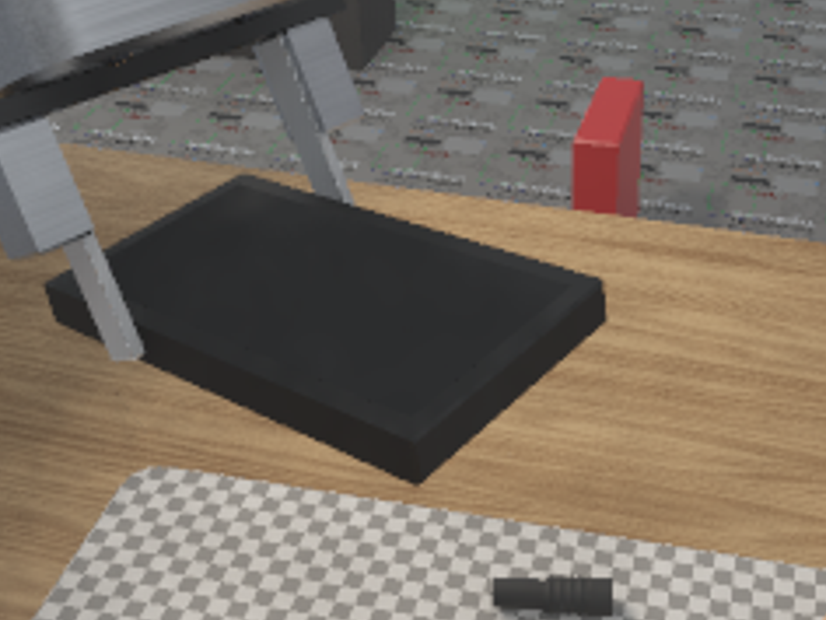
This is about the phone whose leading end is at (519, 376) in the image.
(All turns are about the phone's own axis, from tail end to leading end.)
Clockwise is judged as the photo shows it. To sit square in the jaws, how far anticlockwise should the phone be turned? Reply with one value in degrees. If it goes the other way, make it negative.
-4
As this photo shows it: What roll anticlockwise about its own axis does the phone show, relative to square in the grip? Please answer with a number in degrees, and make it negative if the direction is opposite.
+4
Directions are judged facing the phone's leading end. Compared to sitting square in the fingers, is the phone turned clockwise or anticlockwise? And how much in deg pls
anticlockwise, 4°
